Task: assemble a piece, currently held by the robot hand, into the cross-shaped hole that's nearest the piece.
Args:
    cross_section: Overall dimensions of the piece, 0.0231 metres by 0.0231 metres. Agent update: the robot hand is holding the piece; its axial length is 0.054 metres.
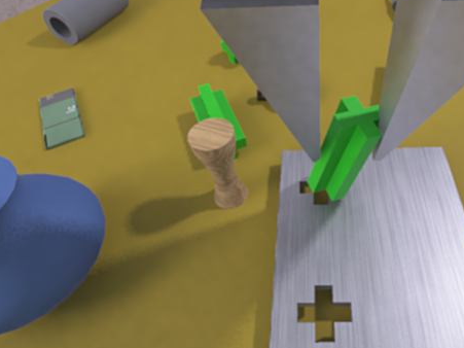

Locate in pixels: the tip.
x=328, y=181
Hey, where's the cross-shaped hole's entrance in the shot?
x=320, y=186
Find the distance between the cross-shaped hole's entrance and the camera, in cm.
20.3 cm
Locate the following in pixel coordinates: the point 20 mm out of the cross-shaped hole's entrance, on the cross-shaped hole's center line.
x=320, y=163
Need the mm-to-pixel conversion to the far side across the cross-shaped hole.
1.5
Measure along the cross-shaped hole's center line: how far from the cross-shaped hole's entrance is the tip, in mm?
5.2 mm
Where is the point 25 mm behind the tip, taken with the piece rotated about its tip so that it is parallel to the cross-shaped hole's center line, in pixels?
x=329, y=150
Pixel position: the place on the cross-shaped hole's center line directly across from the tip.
x=320, y=181
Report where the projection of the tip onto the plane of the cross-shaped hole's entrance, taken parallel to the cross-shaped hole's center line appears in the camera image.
x=328, y=187
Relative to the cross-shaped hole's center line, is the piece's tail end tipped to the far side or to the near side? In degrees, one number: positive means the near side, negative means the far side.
5
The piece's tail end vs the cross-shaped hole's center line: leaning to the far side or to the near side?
near side
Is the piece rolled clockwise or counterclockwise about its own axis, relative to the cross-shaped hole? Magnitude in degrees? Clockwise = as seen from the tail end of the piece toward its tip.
26° counterclockwise
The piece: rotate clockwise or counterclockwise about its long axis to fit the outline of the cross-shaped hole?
clockwise
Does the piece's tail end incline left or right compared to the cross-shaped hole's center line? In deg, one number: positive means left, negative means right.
-15
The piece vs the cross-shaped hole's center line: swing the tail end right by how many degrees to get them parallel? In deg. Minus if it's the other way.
-15
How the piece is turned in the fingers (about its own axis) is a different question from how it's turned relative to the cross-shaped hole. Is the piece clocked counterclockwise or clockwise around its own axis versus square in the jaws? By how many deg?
25° counterclockwise
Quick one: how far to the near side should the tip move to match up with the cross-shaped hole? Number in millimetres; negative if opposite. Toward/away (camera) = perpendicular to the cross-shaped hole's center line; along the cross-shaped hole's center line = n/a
-0.2
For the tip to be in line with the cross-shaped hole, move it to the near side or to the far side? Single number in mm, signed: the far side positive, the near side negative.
0.2
